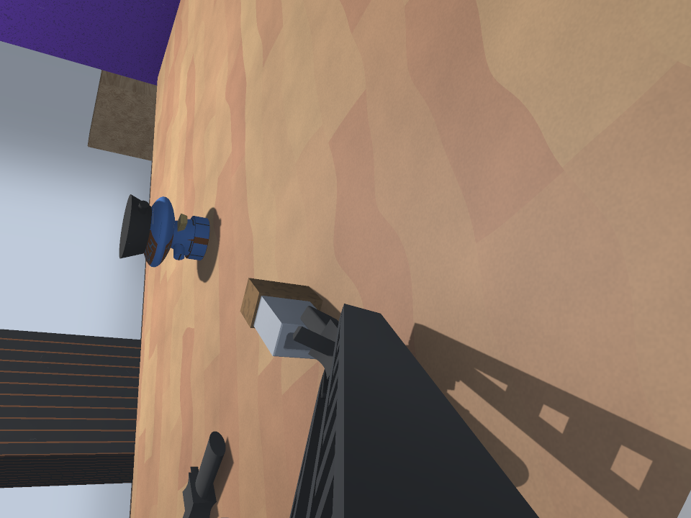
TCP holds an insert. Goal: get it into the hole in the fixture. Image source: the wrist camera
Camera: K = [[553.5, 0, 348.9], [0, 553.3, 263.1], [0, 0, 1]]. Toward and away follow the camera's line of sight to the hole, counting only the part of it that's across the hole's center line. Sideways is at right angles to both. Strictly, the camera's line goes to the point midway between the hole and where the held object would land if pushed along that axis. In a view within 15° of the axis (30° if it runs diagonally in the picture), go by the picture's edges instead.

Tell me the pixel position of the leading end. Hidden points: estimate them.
x=318, y=318
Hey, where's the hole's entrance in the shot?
x=304, y=342
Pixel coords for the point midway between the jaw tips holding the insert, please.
x=349, y=351
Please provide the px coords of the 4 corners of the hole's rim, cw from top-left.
x=288, y=333, x=324, y=336, x=319, y=351, x=284, y=349
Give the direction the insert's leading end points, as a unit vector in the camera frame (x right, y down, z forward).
[-0.41, -0.33, 0.85]
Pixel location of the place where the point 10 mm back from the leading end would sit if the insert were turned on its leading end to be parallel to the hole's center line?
x=331, y=332
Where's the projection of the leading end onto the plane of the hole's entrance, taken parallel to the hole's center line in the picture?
x=317, y=317
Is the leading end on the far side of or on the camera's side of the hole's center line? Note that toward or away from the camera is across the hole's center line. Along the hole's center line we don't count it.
Camera's side
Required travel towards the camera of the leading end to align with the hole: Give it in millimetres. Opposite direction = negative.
-3.9
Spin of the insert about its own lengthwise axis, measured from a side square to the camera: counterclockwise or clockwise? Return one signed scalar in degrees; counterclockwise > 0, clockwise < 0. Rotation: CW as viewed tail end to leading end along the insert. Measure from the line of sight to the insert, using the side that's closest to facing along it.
19
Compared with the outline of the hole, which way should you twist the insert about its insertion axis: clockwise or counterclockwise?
Twist it counterclockwise.
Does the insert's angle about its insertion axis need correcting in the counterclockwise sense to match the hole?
Yes.
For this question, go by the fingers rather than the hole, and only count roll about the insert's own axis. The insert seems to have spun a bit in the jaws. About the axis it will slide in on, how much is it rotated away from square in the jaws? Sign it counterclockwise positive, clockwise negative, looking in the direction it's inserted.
-18°
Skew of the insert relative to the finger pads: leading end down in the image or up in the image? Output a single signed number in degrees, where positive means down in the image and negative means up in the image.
0
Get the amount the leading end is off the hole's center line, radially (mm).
8.7 mm
